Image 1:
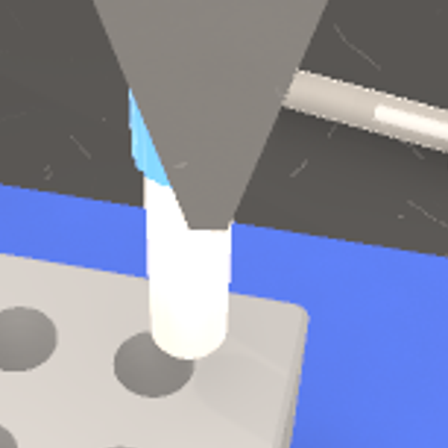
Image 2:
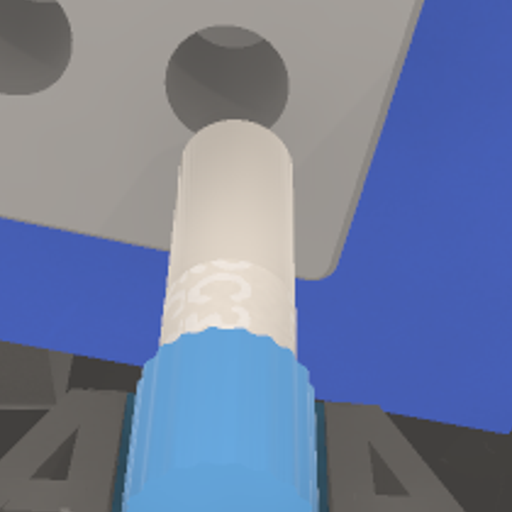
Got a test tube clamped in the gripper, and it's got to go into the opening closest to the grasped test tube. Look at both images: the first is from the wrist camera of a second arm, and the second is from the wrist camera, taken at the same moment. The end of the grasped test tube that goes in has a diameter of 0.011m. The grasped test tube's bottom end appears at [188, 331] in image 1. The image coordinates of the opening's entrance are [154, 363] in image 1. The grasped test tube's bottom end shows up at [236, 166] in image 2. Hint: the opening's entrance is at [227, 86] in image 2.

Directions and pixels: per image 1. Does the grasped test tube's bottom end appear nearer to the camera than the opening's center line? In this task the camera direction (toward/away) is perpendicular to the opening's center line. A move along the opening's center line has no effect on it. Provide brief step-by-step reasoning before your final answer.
Image 1: tip at [188, 331], opening at [154, 363]
Image 2: tip at [236, 166], opening at [227, 86]
Let g be the gap along the axis, d the offset away from image 1's camera, and s the offset to the right in image 1
s ≈ 5.2 mm
In image 1 it looks 4.4 mm out along the axis: 0.6 g + 0.8 d - 0.02 s = 4.4
In image 2 it looks 1.4 mm across the axis (right is positive): 1.0 d + 0.09 s = 1.4
Solving: g = 6.3 mm, d = 0.9 mm
Answer: no
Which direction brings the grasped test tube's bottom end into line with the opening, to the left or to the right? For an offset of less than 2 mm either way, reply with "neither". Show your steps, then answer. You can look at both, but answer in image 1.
Tip at [188, 331], opening at [154, 363]
Gap along the axis ≈ 6.3 mm
Pushed straight in, it lands at [188, 357]
Its miss has a component of 34.5 px to the right
Scale that way ≈ 6.67 px/mm
Offset = 34.5 / 6.67 = 5.2 mm
Answer: left
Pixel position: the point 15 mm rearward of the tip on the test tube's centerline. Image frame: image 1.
[189, 260]
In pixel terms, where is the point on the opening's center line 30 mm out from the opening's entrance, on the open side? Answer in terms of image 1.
[148, 220]
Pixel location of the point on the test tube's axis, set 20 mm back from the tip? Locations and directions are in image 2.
[231, 287]
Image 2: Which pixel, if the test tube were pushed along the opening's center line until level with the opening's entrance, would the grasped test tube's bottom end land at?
[238, 134]
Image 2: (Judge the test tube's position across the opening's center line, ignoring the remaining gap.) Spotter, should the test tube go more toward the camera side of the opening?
Yes
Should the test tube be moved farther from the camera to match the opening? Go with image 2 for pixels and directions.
No
